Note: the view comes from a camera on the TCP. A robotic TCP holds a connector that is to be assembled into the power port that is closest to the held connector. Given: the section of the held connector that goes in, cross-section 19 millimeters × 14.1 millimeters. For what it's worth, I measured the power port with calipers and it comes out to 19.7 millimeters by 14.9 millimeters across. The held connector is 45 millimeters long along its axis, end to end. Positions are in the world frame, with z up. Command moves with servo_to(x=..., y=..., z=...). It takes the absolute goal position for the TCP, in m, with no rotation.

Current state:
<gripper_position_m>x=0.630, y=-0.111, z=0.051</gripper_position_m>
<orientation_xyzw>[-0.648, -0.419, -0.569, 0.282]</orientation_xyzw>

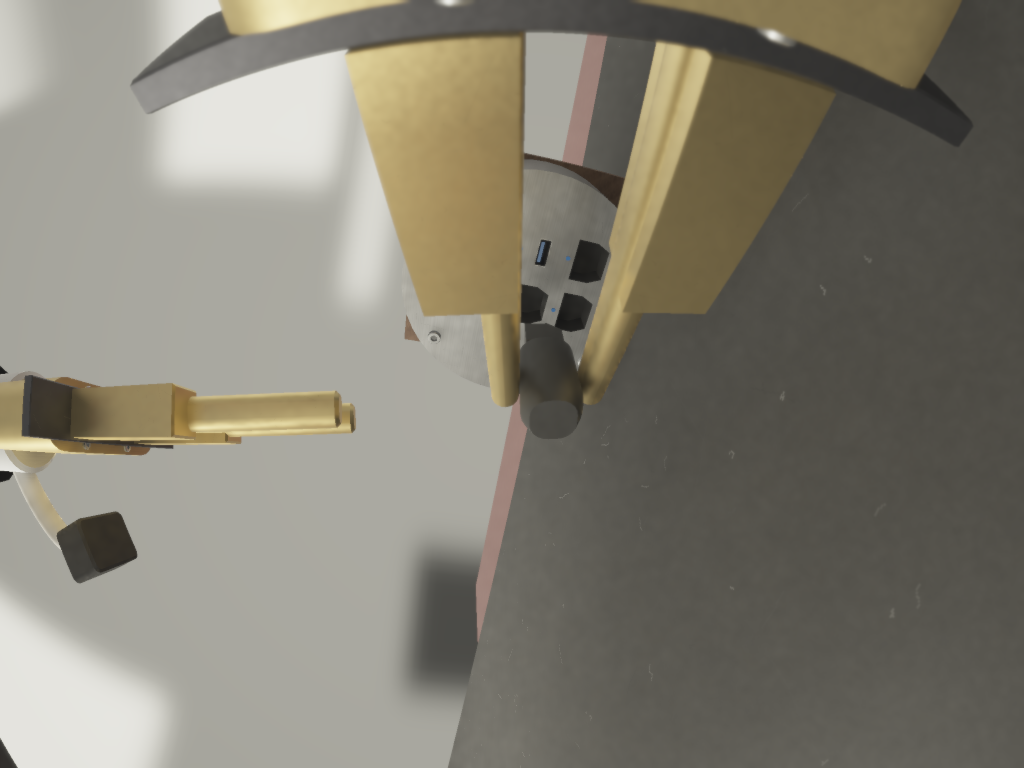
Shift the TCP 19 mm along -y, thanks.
servo_to(x=0.630, y=-0.130, z=0.051)
